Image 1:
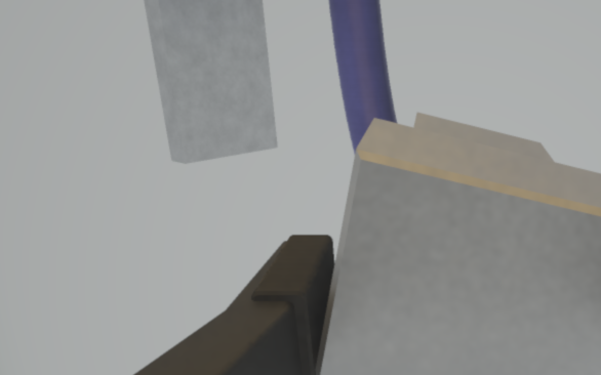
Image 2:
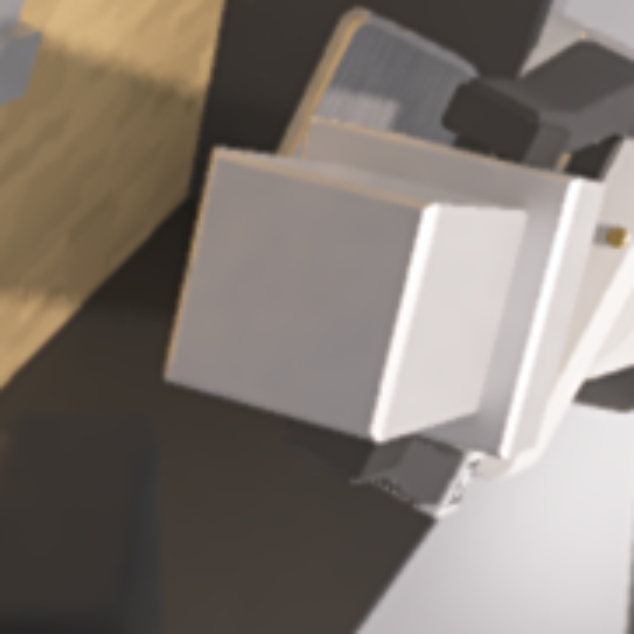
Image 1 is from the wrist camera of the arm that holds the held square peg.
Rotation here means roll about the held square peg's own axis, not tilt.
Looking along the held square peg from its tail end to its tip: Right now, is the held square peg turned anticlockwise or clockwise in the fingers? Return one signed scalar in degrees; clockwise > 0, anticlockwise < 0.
14
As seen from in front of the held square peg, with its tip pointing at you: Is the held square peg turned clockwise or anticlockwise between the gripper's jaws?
Anticlockwise
